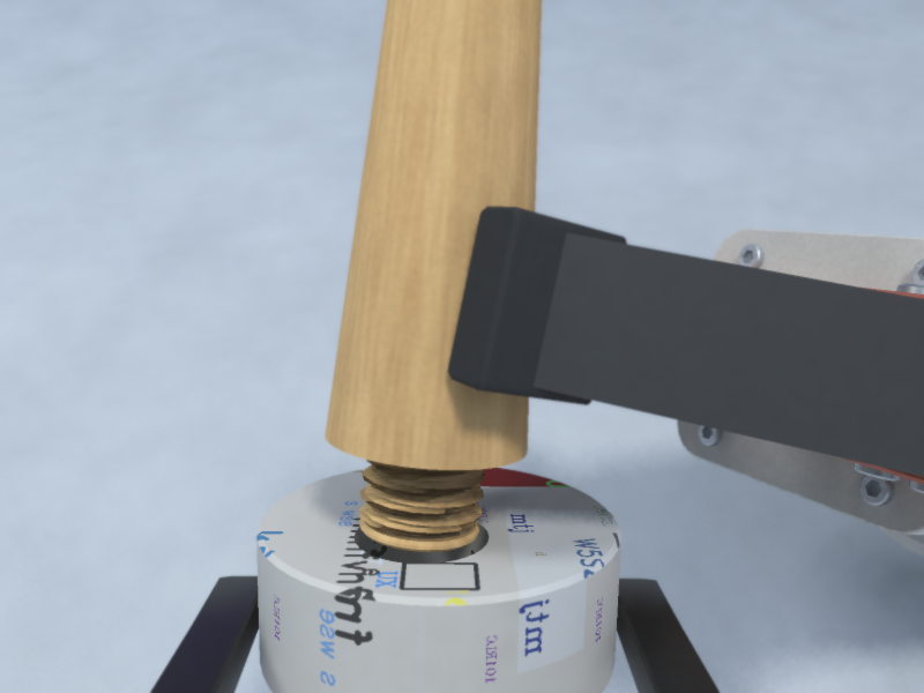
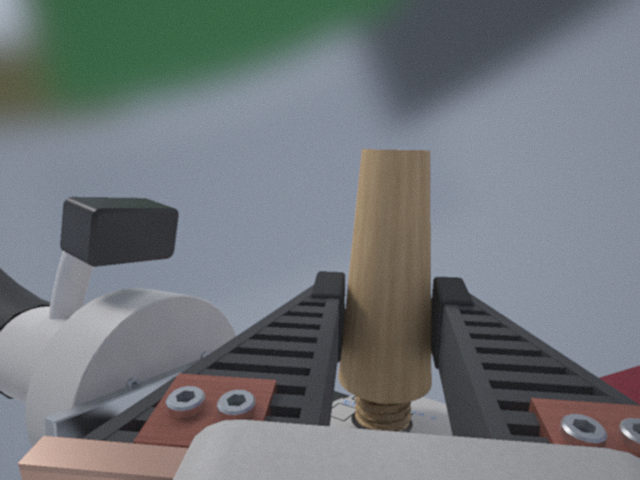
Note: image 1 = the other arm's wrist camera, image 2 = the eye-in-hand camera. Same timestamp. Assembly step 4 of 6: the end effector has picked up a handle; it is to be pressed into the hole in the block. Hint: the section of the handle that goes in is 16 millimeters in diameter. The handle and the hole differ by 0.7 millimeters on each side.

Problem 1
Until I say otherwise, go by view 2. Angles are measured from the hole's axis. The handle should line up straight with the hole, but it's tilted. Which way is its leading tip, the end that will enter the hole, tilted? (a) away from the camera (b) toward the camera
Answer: a
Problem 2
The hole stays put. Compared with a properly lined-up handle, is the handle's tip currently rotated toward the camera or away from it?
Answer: The tip is rotated 4.7° away from the camera.
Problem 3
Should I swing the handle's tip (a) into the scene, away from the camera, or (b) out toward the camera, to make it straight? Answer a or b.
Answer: b
